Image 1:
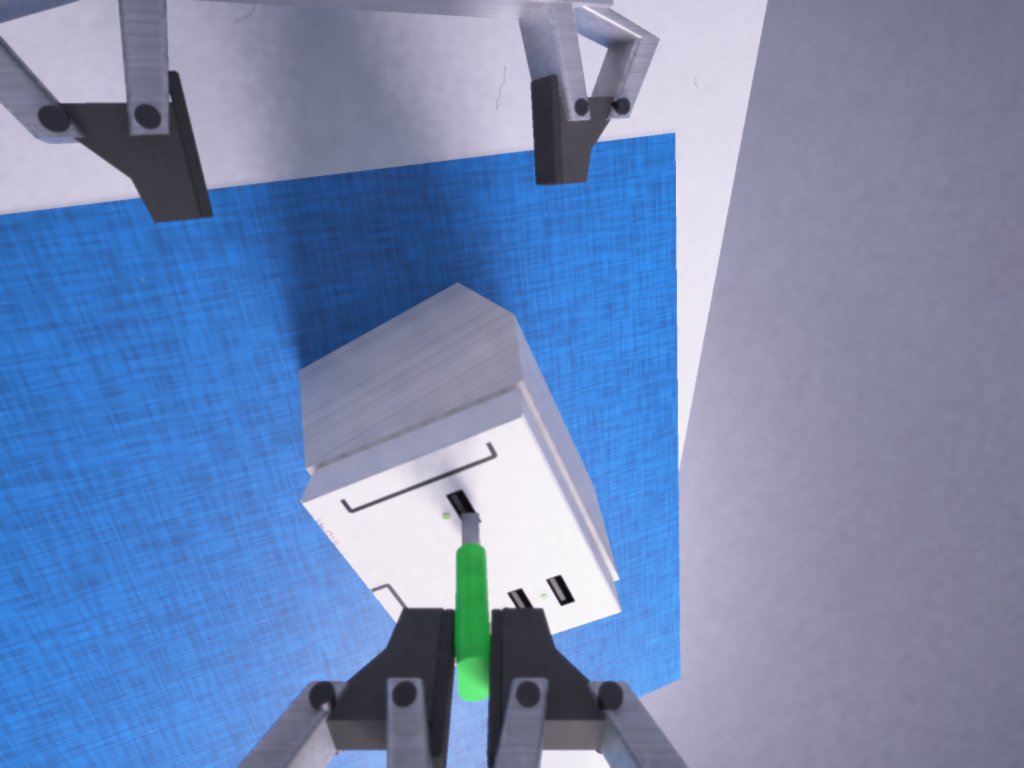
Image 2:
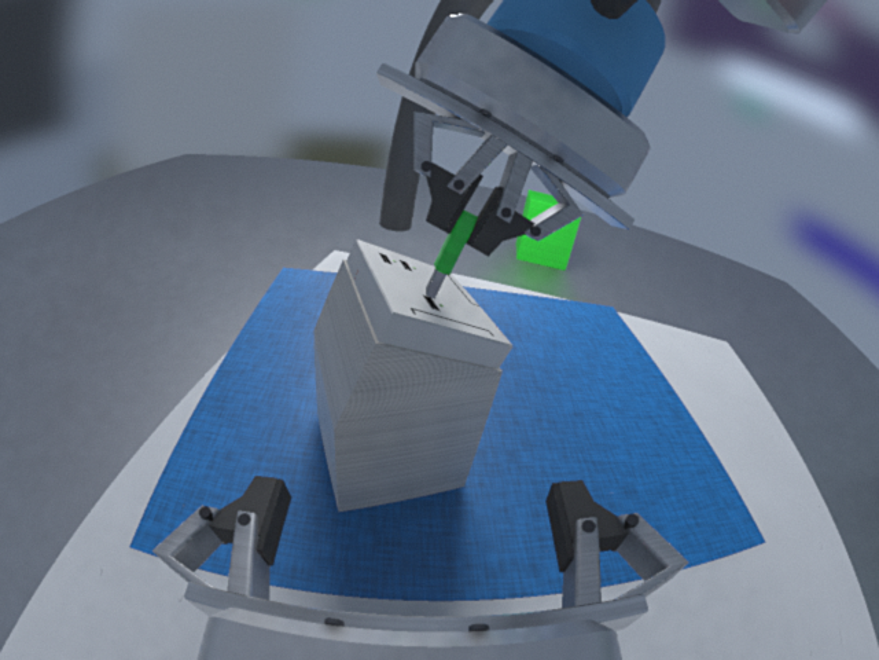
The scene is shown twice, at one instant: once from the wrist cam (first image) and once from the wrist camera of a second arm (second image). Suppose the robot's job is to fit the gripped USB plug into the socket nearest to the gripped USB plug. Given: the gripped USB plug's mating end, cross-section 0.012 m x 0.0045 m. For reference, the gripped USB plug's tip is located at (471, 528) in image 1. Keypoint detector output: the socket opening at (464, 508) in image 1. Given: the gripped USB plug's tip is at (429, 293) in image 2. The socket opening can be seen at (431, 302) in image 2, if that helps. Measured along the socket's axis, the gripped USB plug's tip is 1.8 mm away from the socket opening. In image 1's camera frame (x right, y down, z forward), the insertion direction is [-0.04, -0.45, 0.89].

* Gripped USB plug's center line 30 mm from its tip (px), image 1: (473, 635)
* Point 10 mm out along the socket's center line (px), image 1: (462, 536)
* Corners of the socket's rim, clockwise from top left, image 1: (445, 495), (462, 488), (482, 522), (465, 528)
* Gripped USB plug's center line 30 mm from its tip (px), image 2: (459, 232)
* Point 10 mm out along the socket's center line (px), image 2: (441, 283)
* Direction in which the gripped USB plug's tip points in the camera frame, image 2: [-0.43, 0.86, 0.28]
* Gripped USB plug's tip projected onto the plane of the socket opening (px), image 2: (428, 297)
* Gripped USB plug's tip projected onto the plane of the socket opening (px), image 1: (471, 523)
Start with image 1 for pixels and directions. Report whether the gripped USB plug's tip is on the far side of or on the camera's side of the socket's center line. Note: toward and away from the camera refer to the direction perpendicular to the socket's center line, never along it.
Far side
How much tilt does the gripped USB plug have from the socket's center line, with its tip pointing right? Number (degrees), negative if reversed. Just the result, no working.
-2
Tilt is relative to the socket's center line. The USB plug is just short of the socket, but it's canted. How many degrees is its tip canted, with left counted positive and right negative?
+2°
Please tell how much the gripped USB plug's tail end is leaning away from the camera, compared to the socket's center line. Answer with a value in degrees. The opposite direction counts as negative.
6
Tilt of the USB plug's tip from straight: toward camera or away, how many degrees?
Toward, 6°
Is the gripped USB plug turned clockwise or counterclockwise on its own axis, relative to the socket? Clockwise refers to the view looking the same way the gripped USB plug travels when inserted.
Clockwise
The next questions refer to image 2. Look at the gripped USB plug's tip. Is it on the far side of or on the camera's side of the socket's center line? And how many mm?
Far side, 4.8 mm
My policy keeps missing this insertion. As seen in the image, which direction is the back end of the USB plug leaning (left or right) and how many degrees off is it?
Left, 3 degrees
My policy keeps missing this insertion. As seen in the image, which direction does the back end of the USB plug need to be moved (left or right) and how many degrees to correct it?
Right, 3 degrees
